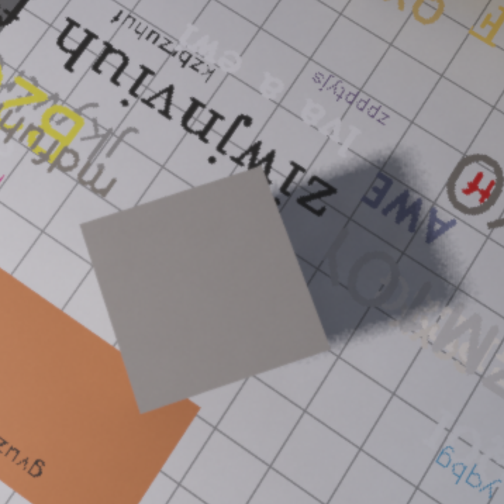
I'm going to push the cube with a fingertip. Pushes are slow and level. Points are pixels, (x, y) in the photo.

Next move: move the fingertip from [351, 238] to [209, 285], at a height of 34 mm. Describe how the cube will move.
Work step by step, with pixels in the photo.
In the photo, it goes mostly left.
The center of mass is at [192, 294].
The push's line passes through the center of mass.
Pushing left, through the center of mass, slides it with almost no turn.
Answer: It slides along with almost no turn.
